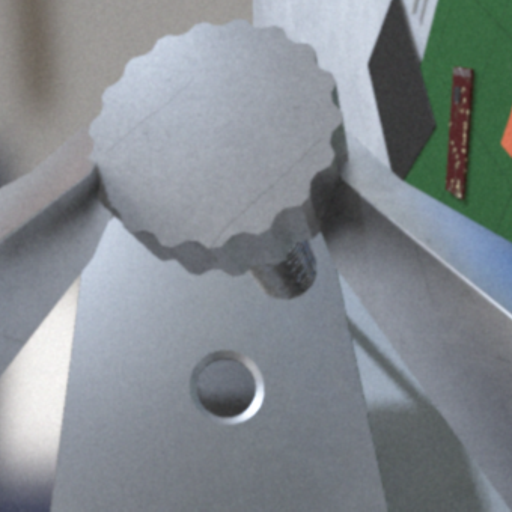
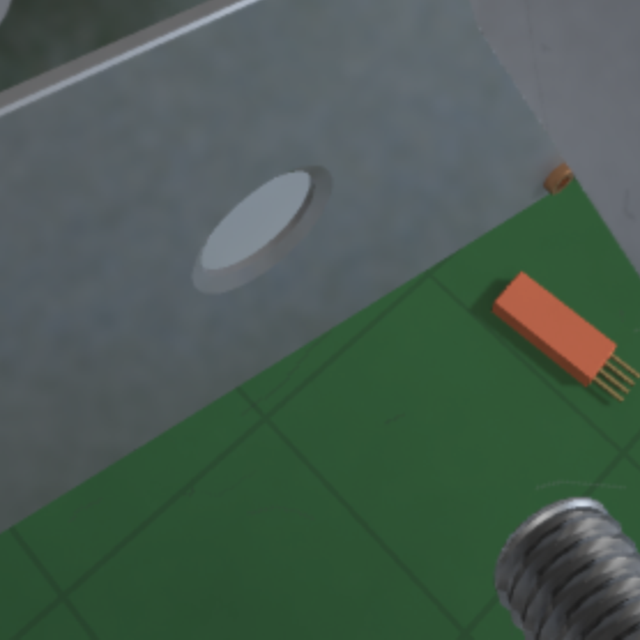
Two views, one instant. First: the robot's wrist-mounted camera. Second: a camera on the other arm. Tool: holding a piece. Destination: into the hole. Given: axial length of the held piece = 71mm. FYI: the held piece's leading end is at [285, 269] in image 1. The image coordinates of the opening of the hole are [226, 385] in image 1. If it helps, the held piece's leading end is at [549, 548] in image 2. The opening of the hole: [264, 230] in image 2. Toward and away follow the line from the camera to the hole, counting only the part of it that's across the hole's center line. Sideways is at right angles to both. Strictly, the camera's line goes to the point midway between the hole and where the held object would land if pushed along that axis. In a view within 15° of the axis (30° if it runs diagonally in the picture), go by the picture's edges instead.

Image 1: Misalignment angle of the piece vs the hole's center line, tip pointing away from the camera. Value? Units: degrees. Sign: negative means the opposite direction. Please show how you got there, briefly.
Tip at [285, 269]
50 mm back along its center line: [239, 182]
If it were straight, that would be at [312, 120]
The difference has a component of 57.3 px towards the camera
At about 4.0 px/mm, that's 57.3 / 4.0 = 14.3 mm
Its tail end leans asin(14.3 / 50) = 17° that way, so its tip points away from the camera
So: 17
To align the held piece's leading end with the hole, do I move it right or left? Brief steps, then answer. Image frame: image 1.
Tip at [285, 269], hole at [226, 385]
Gap along the axis ≈ 43.2 mm
Pushed straight in, it lands at [270, 348]
Its miss has a component of 39.2 px right
Scale that way ≈ 3.46 px/mm
Offset = 39.2 / 3.46 = 11.3 mm
So: left
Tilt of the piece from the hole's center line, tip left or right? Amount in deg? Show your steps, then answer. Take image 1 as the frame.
Tip at [285, 269]
50 mm back along its center line: [239, 182]
If it were straight, that would be at [312, 120]
The difference has a component of 64.7 px left
At about 5.62 px/mm, that's 64.7 / 5.62 = 11.5 mm
Its tail end leans asin(11.5 / 50) = 13° that way, so its tip points right
So: right, 13°
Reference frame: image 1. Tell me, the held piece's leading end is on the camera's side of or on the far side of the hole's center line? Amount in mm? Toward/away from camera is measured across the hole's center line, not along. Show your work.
Image 1: tip at [285, 269], hole at [226, 385]
Image 2: tip at [549, 548], hole at [264, 230]
Let g be the gap along the axis, d the offset away from image 1's camera, and s the offset to the right in image 1
s ≈ 11.3 mm
In image 1 it looks 27.9 mm out along the axis: 0.38 g + 0.92 d - 0.08 s = 27.9
In image 2 it looks 46.5 mm out along the axis: 0.92 g + 0.25 d + 0.29 s = 46.5
Solving: g = 43.3 mm, d = 13.4 mm
So: far side, 13.4 mm
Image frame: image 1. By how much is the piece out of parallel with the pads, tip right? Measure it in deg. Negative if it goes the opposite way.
16
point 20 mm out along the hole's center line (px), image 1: [228, 354]
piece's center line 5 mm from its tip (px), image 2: [576, 585]
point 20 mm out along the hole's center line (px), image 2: [369, 363]
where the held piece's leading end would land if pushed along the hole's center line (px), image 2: [314, 256]
